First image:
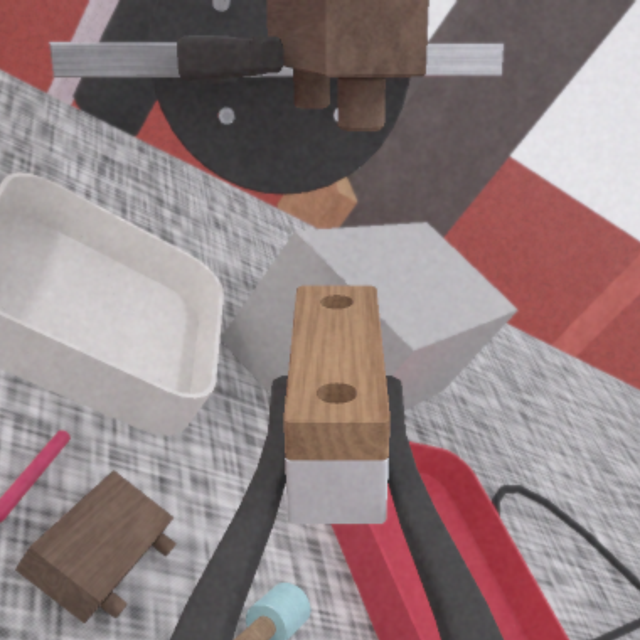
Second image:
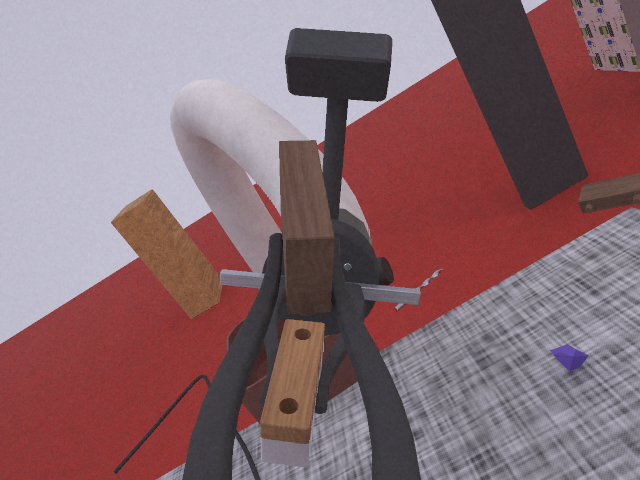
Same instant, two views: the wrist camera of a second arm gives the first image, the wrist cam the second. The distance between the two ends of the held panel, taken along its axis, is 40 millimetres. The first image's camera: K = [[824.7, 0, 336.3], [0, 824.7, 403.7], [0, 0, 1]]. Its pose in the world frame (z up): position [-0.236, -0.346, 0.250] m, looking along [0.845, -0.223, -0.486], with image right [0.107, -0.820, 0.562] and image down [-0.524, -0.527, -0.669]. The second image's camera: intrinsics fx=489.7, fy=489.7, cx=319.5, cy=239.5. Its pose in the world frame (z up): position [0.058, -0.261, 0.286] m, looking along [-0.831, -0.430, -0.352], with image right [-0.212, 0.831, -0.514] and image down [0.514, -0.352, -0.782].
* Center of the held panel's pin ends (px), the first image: (333, 117)
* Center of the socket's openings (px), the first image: (336, 342)
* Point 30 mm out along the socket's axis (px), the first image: (336, 201)
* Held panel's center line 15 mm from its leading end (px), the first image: (333, 20)
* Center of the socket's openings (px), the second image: (296, 367)
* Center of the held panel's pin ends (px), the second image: (302, 270)
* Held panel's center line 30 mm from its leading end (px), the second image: (302, 206)
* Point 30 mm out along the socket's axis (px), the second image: (297, 312)
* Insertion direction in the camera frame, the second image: [-0.05, 0.84, 0.53]
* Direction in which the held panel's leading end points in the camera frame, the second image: [-0.03, 0.77, 0.64]
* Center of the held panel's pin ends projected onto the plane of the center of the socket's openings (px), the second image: (299, 357)
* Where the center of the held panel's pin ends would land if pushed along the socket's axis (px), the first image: (333, 355)

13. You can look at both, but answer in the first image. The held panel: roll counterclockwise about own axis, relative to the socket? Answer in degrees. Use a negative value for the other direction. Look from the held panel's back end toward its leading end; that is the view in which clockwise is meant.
12

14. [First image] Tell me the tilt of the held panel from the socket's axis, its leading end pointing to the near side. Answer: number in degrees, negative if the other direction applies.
7

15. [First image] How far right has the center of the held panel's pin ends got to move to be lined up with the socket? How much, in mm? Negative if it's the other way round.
1

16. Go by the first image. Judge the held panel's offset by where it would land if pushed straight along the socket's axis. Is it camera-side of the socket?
Yes.

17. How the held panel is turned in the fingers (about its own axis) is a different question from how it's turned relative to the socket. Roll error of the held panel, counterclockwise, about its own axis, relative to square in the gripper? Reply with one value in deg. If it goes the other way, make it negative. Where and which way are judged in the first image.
5

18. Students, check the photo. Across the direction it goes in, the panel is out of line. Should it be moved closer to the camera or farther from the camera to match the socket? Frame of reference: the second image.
Closer

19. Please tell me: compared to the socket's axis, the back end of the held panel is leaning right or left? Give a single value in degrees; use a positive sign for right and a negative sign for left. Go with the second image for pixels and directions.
-1

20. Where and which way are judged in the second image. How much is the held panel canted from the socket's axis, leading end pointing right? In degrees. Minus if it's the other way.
1

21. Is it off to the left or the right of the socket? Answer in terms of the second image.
right

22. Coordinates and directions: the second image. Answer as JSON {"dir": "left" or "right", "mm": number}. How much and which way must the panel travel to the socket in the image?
{"dir": "left", "mm": 1}
